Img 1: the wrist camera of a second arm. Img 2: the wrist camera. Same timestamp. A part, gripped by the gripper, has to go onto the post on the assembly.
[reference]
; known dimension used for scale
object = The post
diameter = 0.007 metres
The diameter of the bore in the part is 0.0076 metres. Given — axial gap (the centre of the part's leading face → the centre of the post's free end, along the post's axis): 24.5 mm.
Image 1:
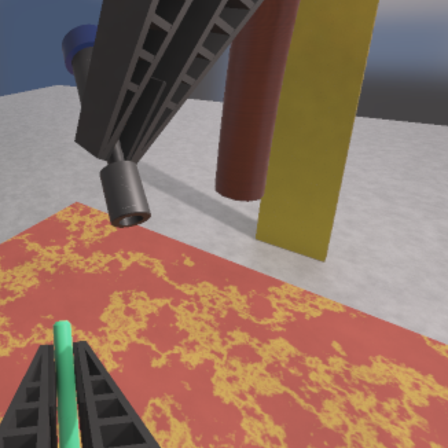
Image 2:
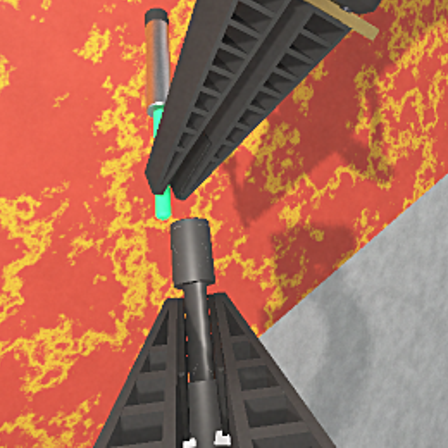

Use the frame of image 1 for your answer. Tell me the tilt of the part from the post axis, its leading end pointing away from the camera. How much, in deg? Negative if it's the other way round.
-5

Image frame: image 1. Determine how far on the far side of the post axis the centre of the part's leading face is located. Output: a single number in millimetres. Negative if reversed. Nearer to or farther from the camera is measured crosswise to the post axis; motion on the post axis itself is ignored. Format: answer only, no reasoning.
-46.5

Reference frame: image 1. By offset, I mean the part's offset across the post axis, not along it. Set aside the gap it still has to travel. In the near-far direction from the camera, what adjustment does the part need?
Move it farther from the camera.
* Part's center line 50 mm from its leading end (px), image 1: (98, 95)
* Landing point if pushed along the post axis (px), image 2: (184, 154)
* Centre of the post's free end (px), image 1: (61, 321)

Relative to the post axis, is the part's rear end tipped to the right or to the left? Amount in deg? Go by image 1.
Left, 5 deg

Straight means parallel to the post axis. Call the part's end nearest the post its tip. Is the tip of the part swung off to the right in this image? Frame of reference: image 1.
Yes.
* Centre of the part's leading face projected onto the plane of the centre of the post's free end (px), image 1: (145, 309)
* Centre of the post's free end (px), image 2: (163, 218)
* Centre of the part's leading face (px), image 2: (189, 223)
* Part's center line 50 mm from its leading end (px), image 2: (206, 431)
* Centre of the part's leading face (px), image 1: (131, 220)
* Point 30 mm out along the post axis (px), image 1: (56, 242)
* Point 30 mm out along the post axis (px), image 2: (166, 294)

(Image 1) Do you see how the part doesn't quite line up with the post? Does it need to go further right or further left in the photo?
It needs to go further left.

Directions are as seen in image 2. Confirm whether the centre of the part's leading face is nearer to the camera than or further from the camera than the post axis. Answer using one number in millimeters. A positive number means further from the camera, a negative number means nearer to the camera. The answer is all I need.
-53.1
